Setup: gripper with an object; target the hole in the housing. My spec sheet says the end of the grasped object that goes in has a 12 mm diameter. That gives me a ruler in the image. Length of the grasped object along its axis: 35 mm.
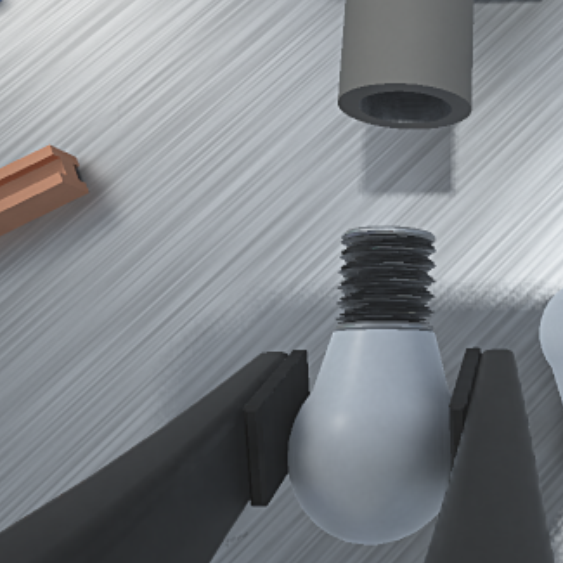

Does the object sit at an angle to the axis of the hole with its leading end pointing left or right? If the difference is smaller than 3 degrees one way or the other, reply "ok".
ok

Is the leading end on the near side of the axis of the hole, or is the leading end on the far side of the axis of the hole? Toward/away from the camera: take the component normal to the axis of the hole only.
Near side

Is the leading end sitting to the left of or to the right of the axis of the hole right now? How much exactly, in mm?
Left, 1 mm

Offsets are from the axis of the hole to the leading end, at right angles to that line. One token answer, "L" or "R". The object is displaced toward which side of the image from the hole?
L
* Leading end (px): [389, 234]
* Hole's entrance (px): [405, 108]
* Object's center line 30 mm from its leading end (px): [376, 496]
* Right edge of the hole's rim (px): [451, 110]
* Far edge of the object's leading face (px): [389, 242]
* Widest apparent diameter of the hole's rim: 93 px
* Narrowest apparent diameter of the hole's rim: 31 px
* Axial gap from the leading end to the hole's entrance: 21 mm
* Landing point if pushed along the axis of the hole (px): [397, 82]
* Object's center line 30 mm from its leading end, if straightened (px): [376, 496]
